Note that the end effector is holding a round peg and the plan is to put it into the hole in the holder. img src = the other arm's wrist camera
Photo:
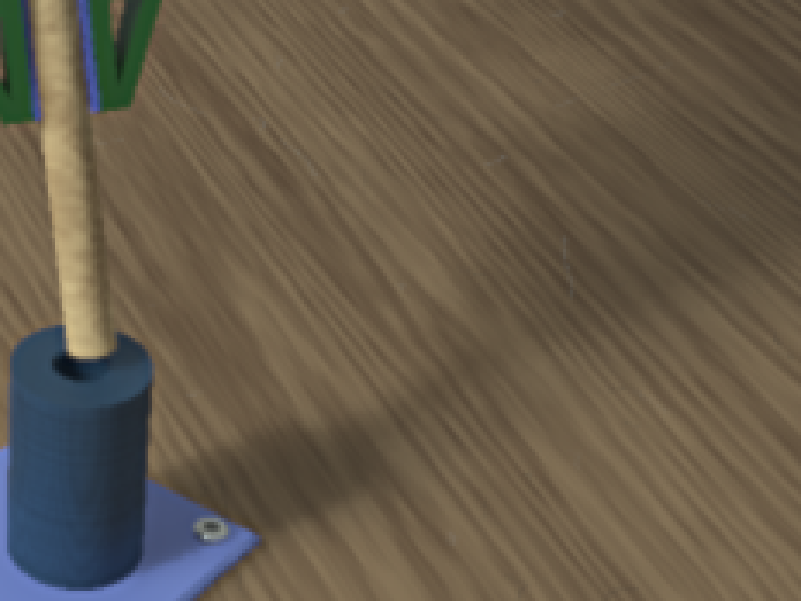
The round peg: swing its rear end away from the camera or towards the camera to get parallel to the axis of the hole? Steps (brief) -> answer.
If it were straight, the round peg would be seen about 55° from end-on
It's seen about 67° from end-on
Its rear end leans 67 - 55 = 12° away from the camera, so its lower end points towards the camera
Final answer: Towards
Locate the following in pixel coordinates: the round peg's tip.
[92, 347]
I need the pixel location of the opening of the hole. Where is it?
[81, 364]
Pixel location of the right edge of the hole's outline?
[108, 366]
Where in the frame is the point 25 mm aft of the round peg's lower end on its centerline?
[73, 188]
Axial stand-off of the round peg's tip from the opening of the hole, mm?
3.1 mm
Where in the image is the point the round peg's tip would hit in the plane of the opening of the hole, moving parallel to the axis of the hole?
[91, 364]
